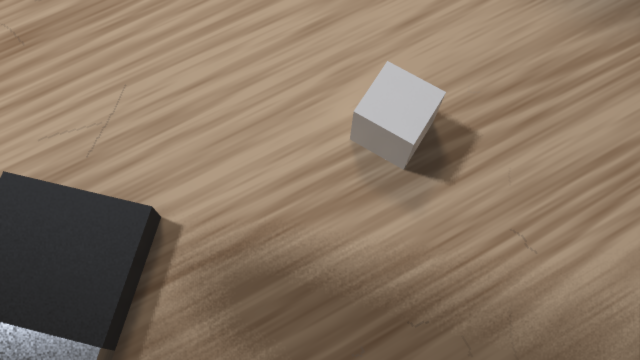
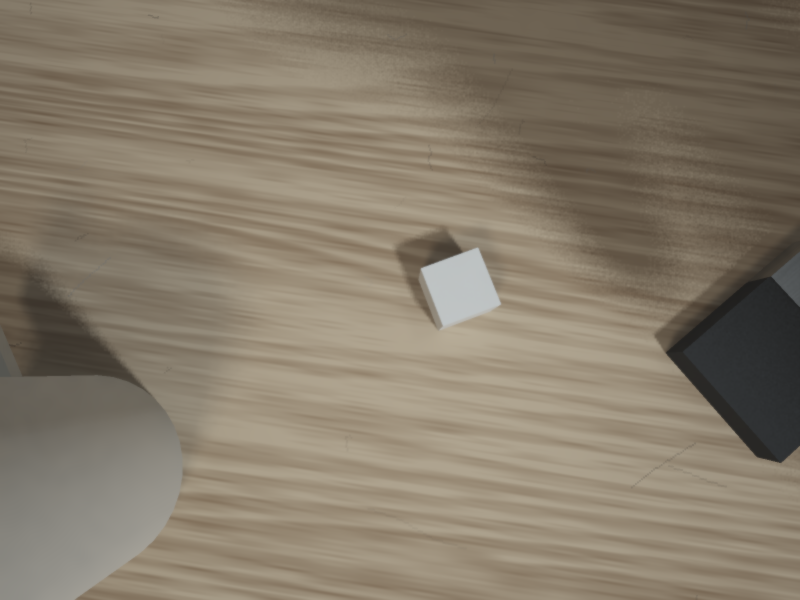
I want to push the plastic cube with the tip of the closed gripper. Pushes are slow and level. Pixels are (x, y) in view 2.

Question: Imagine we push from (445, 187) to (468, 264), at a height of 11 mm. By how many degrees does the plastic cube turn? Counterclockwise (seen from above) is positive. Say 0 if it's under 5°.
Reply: -38
